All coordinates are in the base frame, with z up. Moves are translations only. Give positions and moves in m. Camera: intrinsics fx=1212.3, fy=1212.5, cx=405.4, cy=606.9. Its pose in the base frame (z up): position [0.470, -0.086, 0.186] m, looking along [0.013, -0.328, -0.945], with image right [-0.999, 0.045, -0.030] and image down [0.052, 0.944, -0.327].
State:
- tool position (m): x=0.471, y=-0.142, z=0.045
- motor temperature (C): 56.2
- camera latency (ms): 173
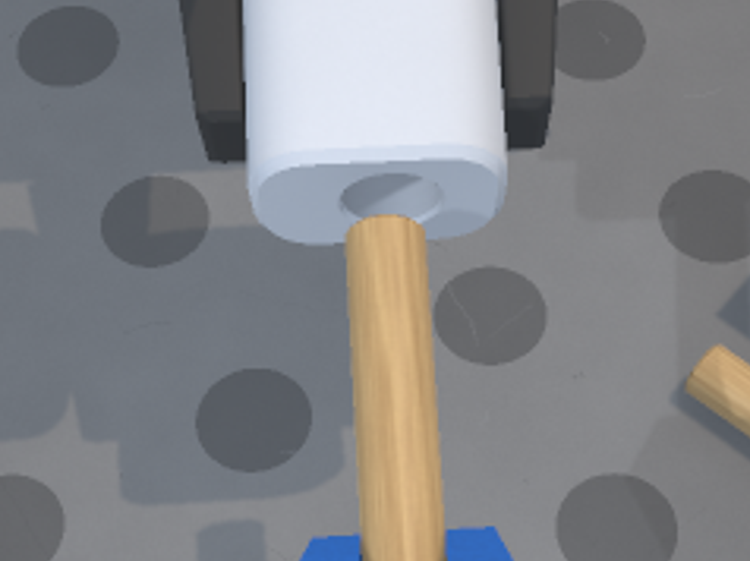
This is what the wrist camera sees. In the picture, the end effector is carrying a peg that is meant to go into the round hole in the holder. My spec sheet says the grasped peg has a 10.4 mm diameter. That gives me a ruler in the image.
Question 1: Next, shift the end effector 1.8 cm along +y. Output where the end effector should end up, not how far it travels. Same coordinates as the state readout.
x=0.471, y=-0.124, z=0.045
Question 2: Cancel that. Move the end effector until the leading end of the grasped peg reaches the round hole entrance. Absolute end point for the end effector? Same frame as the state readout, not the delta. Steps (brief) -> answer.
Now at x=0.471, y=-0.142, z=0.045
Move by x=-0.001, y=-0.007, z=-0.003
x: 0.471 - 0.001 = 0.470
y: -0.142 - 0.007 = -0.149
z: 0.045 - 0.003 = 0.042
So: x=0.470, y=-0.149, z=0.042
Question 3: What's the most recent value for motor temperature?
56.2 C
